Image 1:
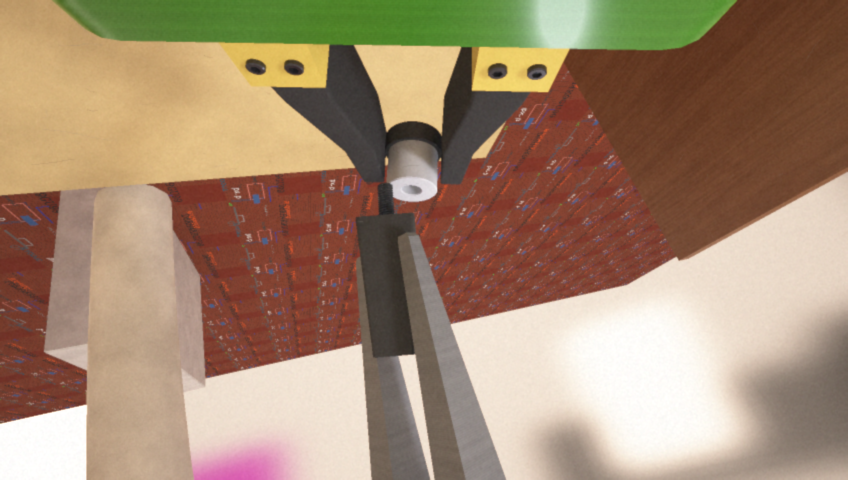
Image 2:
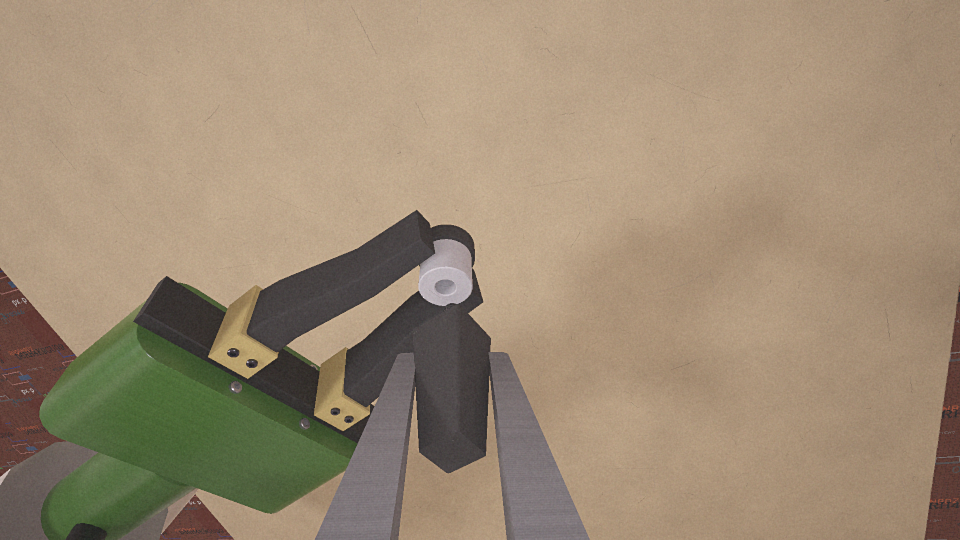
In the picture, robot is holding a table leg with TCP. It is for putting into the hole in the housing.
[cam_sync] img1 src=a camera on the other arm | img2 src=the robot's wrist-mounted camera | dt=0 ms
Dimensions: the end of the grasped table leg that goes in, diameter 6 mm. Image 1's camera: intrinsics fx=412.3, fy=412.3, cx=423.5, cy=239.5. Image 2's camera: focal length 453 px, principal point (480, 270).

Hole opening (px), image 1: (411, 190)
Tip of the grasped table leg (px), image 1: (385, 185)
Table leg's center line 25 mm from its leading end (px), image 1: (388, 249)
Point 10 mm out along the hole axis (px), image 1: (410, 214)
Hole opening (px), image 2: (445, 287)
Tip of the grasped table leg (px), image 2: (452, 308)
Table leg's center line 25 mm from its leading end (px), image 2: (452, 355)
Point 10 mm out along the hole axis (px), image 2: (445, 307)
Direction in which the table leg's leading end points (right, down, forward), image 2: [-0.05, -0.55, 0.84]
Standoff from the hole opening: 0.5 mm
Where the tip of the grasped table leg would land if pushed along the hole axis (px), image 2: (452, 307)
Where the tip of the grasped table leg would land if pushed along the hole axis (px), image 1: (385, 184)
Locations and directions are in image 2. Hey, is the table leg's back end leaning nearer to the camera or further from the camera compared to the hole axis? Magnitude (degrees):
8.3° nearer
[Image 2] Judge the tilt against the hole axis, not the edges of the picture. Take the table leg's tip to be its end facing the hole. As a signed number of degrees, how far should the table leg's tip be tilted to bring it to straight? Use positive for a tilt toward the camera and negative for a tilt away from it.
+8.3°
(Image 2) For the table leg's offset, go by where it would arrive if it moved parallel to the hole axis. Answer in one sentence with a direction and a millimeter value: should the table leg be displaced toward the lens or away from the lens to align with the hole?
It should be displaced 10.4 mm toward the lens.
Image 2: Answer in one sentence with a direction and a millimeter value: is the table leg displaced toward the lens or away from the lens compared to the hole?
It is displaced 10.4 mm away from the lens.
